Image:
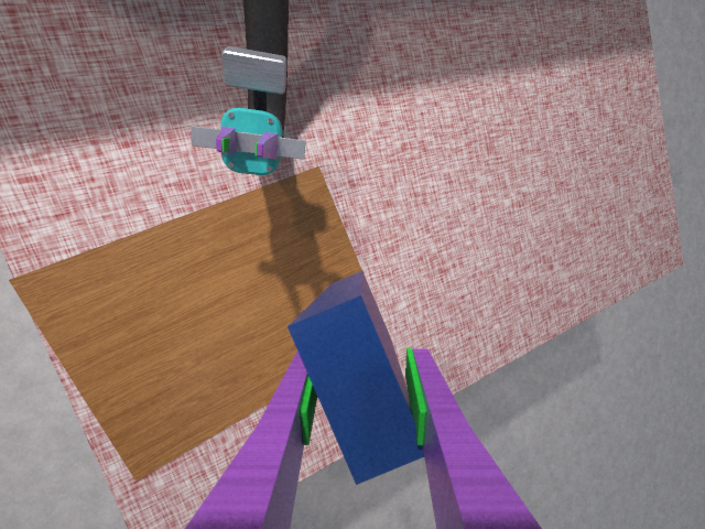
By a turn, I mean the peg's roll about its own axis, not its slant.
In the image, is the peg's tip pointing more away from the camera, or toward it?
Away
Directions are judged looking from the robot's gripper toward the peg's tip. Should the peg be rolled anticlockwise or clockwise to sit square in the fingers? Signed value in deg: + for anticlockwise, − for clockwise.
-23.0
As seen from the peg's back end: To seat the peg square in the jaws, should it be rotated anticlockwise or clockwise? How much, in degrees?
Clockwise, 23.0 deg
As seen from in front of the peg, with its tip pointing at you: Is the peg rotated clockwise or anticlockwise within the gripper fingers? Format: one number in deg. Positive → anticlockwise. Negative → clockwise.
-23.0
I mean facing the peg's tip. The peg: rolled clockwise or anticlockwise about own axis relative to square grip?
Clockwise
